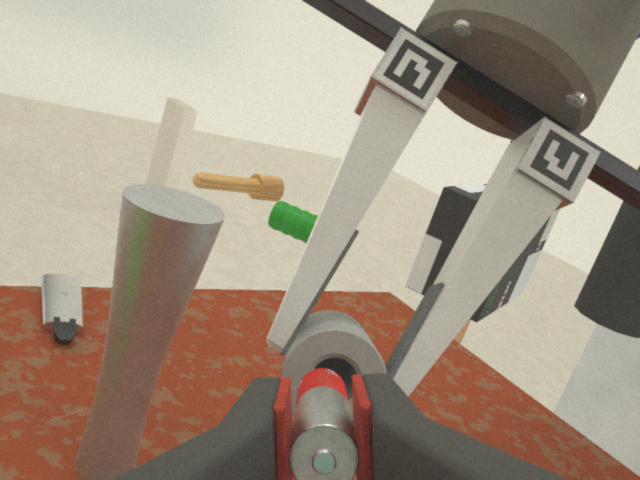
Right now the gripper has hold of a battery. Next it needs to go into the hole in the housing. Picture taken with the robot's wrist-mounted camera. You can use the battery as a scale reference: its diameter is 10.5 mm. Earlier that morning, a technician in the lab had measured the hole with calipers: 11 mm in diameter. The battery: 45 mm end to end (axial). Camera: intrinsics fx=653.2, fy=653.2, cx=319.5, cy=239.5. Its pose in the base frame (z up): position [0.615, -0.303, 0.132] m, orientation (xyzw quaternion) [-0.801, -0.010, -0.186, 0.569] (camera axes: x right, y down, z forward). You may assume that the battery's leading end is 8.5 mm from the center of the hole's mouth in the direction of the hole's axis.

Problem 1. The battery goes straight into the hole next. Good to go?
Not yet. Shift the battery 3 mm right. Then push it straight in.
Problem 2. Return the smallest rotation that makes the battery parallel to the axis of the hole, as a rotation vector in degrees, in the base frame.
[0, 0, 1]
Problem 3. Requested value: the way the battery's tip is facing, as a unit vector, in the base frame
[0.28, 0.92, -0.29]
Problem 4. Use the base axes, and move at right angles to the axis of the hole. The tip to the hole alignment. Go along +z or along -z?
+z
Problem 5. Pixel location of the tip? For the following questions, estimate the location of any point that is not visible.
(321, 392)
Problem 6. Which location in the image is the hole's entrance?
(334, 382)
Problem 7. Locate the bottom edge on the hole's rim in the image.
(334, 406)
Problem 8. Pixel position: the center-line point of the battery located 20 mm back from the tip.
(322, 416)
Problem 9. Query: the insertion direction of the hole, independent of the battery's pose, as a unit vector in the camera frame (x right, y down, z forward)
[-0.02, 0.00, 1.00]
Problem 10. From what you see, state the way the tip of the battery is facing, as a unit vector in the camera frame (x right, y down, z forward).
[0.00, 0.00, 1.00]
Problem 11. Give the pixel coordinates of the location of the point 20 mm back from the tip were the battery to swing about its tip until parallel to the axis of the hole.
(324, 416)
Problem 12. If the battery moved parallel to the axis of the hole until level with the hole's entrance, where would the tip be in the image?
(320, 383)
